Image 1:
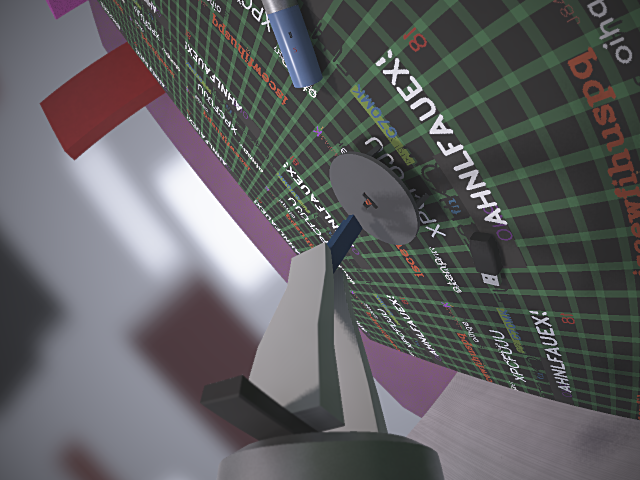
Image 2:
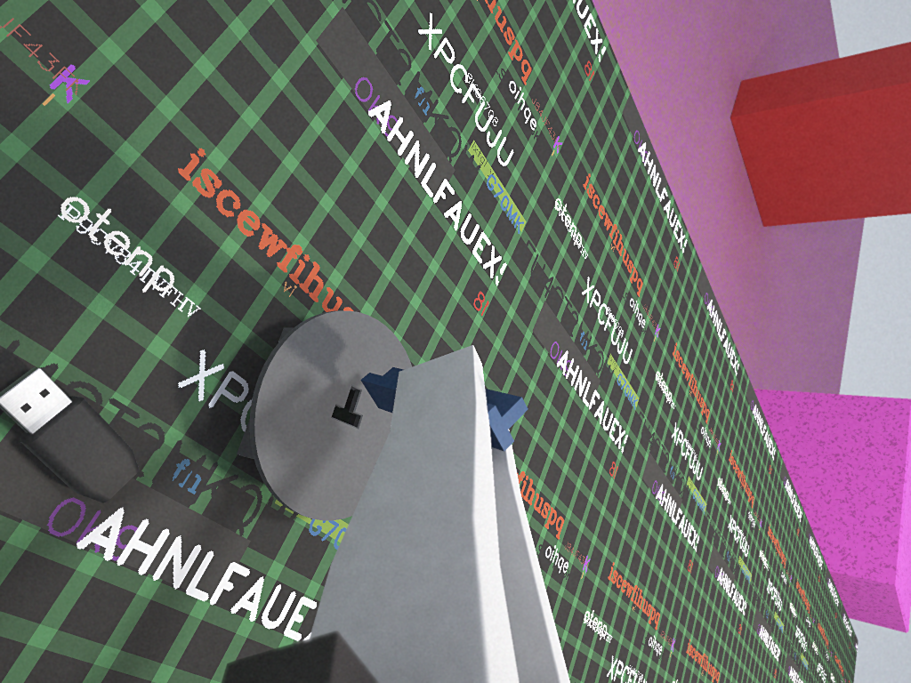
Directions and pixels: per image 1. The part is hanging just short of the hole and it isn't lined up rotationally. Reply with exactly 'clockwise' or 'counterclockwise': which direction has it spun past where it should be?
clockwise
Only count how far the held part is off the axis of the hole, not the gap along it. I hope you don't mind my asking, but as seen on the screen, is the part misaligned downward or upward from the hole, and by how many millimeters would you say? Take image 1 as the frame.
Downward, 1.5 mm
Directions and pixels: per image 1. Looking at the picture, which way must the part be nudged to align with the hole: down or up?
Up
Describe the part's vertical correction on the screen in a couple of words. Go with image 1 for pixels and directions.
Move it up
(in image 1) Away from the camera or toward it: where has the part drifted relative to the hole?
Away from it
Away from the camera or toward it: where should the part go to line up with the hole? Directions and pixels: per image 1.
Toward it
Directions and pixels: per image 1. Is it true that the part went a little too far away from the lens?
Yes
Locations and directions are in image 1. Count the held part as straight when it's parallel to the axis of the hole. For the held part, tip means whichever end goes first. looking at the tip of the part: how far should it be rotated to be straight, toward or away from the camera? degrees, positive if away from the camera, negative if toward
-9°
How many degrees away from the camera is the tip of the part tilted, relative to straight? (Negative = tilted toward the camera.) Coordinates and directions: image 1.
9°
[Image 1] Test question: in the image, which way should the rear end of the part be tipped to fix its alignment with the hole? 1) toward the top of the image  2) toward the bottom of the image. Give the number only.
1
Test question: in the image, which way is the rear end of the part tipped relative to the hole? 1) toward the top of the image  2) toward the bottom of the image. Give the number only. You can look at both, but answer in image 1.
2
